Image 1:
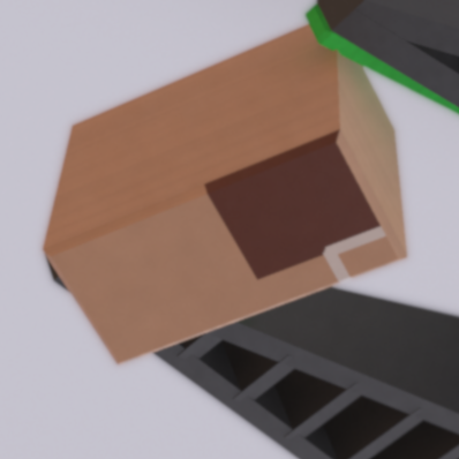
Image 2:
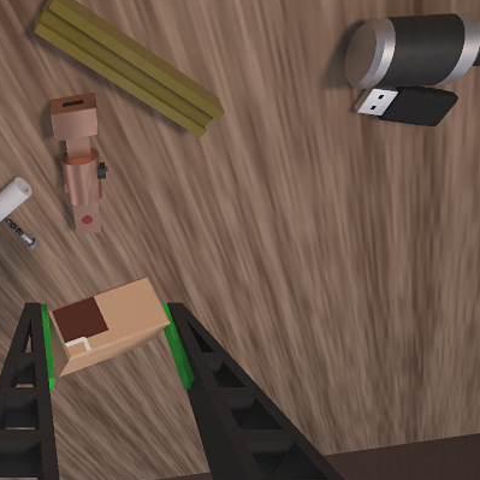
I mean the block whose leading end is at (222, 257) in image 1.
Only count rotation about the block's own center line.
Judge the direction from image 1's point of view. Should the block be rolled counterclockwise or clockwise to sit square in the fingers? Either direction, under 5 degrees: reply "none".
counterclockwise

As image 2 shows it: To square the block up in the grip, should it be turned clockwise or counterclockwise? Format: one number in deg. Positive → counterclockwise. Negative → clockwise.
-20

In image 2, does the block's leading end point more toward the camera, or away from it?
away
